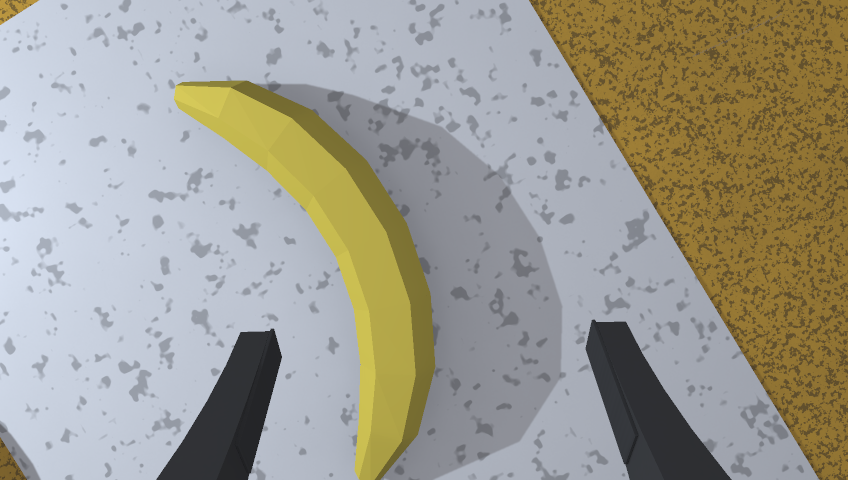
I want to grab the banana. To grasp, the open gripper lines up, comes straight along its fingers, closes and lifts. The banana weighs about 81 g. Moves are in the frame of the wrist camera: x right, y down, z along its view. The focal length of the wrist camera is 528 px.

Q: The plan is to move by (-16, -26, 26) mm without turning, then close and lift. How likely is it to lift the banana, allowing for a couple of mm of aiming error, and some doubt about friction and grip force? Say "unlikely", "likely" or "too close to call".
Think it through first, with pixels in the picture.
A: Open fingertips: (245, 233) and (500, 225)
Their height above the table: 66 mm
Way in: clear.
Between the pads: nothing. They close 45 mm short of it.
Answer: unlikely
